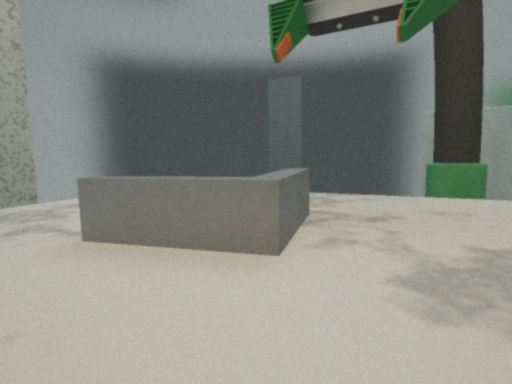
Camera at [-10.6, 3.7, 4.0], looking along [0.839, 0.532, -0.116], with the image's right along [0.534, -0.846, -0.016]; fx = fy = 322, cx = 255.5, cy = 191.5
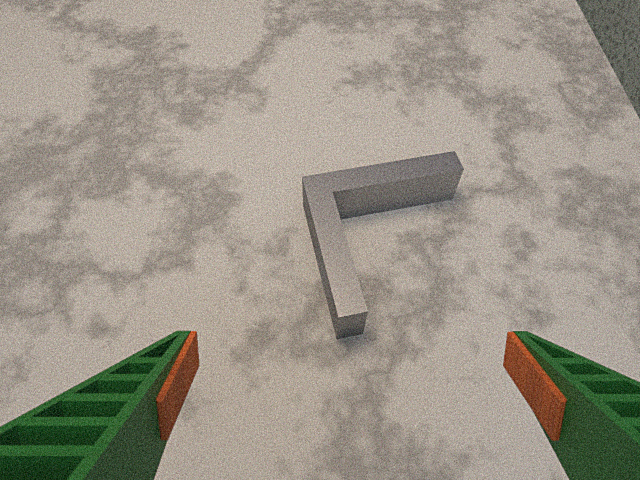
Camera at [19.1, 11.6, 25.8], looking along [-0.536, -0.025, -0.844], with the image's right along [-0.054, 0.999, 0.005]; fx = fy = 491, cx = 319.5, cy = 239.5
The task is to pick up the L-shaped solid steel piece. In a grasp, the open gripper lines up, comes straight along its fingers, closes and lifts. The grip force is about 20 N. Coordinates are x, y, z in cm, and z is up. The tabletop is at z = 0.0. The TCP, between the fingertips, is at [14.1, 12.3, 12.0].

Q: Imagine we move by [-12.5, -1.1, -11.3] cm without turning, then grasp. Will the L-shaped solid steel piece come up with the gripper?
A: Yes.
